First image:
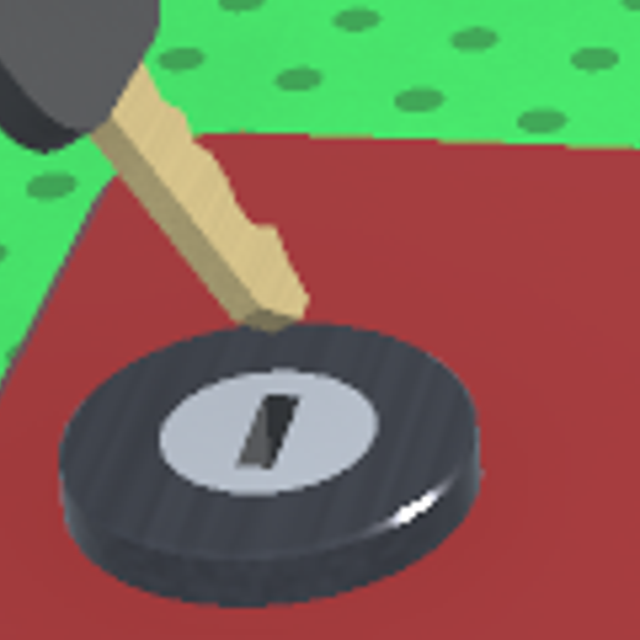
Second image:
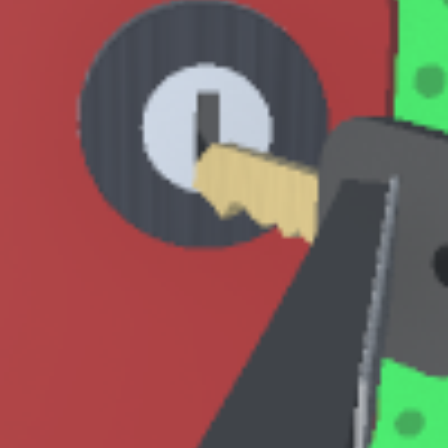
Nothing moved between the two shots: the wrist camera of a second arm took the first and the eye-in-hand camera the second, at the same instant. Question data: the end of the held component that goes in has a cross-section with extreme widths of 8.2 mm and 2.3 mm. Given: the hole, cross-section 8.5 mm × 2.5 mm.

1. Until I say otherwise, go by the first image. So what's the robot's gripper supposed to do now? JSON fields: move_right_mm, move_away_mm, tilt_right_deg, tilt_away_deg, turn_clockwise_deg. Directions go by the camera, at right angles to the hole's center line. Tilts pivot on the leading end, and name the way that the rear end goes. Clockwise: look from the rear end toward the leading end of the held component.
{"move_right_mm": -2.1, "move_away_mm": -3.0, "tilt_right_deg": 31, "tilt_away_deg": -11, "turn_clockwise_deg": -2}
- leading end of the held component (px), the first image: (291, 316)
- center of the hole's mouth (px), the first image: (268, 431)
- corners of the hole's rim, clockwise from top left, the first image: (264, 394), (301, 396), (272, 469), (234, 467)
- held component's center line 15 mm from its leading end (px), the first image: (155, 142)
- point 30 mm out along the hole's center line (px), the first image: (233, 29)
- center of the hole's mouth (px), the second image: (207, 129)
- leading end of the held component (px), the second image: (202, 174)
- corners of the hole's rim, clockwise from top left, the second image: (196, 91), (219, 91), (218, 167), (195, 167)
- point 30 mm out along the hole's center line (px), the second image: (242, 196)
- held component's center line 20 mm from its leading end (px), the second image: (330, 218)
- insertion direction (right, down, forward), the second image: [-0.25, -0.37, 0.90]
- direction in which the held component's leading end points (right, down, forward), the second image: [-0.74, -0.31, 0.60]
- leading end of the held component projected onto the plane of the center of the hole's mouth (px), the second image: (195, 160)
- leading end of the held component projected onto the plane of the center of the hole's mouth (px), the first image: (298, 403)
